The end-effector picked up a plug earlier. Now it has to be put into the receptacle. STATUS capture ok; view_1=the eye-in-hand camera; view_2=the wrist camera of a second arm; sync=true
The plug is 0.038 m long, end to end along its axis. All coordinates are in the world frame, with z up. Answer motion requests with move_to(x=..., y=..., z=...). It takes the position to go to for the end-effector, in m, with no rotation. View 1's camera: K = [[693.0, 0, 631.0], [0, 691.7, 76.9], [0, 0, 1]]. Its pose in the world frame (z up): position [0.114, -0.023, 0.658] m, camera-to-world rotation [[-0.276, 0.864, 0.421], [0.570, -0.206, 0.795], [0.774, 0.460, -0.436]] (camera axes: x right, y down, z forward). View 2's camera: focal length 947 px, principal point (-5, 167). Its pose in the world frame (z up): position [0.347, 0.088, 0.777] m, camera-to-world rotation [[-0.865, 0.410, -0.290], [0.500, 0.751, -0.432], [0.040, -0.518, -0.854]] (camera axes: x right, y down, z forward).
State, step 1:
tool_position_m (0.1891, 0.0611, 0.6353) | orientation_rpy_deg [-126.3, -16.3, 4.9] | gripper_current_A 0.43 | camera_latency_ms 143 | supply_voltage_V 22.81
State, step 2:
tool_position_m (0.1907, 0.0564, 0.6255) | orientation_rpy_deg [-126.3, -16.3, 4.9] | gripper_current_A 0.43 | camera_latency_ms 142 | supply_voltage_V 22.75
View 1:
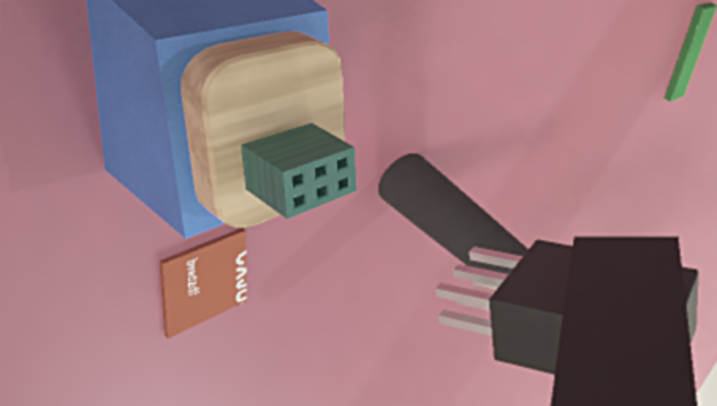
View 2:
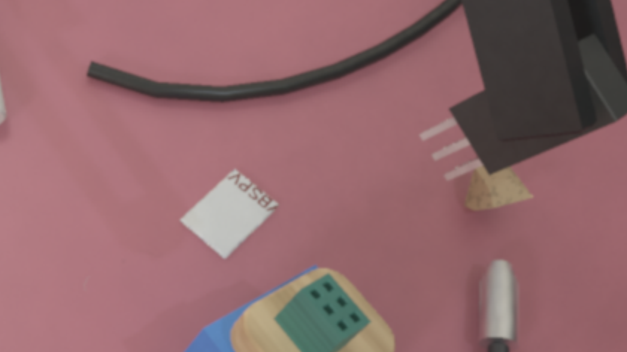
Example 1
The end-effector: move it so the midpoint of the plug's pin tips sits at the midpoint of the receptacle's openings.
move_to(x=0.2064, y=0.0653, z=0.5756)
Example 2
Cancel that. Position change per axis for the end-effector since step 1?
(0.0016, -0.0047, -0.0098)
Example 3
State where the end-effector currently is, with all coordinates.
(0.1907, 0.0564, 0.6255)
